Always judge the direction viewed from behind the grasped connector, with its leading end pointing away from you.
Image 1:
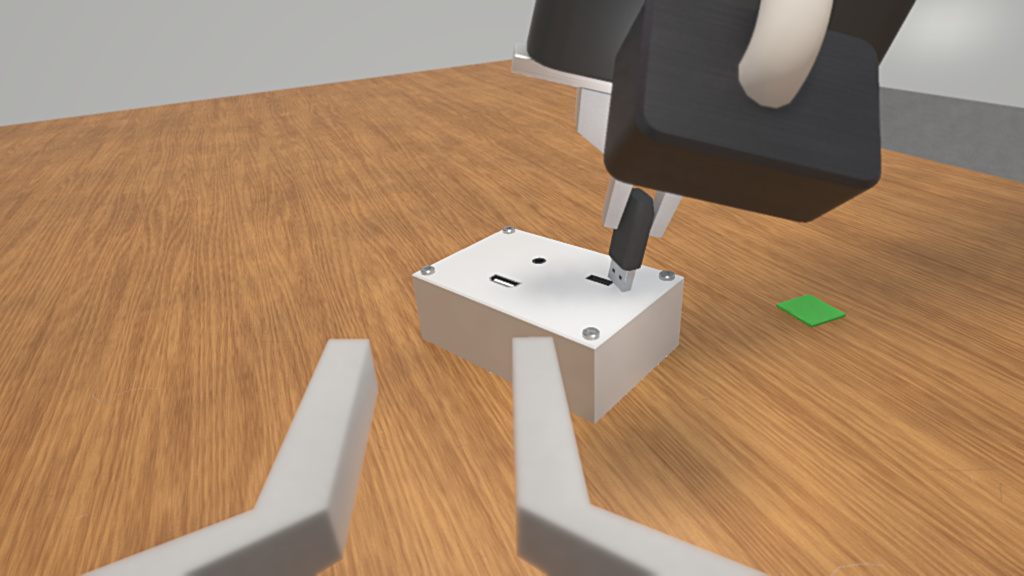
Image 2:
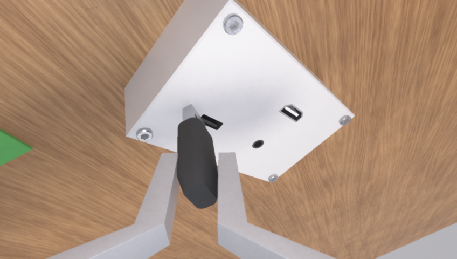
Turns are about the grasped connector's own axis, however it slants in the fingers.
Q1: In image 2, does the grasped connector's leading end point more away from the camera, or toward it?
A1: away

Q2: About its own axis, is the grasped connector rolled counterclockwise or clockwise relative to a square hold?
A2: counterclockwise

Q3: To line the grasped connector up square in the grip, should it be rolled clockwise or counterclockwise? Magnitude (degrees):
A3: clockwise, 26°
